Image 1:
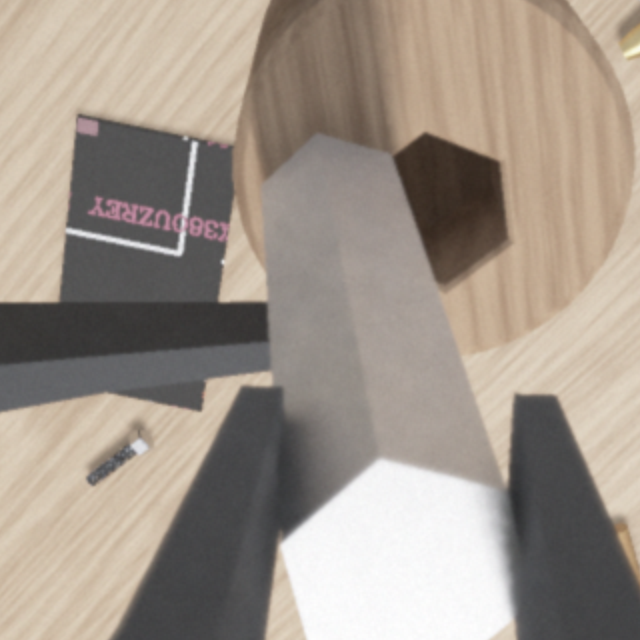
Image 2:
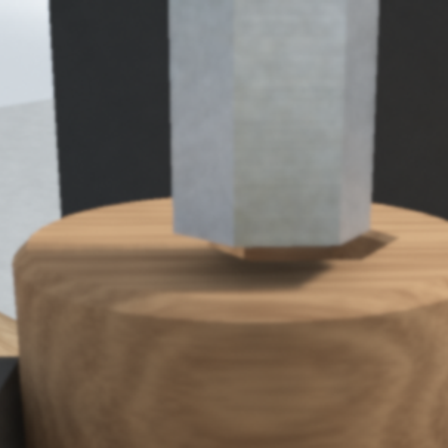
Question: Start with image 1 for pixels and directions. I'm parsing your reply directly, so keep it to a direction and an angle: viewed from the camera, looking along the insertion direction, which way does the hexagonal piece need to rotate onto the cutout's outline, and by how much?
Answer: clockwise 4°

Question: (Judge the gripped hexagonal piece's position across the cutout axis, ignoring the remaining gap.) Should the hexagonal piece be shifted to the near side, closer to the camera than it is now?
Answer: No

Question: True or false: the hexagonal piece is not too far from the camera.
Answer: True

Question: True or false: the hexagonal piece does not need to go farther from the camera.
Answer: False

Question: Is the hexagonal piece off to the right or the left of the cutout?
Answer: It's off to the left.

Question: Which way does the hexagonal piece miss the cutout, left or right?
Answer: left

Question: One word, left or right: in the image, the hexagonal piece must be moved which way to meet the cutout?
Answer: right

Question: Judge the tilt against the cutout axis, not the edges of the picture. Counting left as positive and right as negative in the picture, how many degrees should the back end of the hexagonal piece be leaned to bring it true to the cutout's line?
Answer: 4°

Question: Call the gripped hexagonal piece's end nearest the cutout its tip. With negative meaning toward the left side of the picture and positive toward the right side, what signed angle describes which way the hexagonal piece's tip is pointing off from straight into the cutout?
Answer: -4°
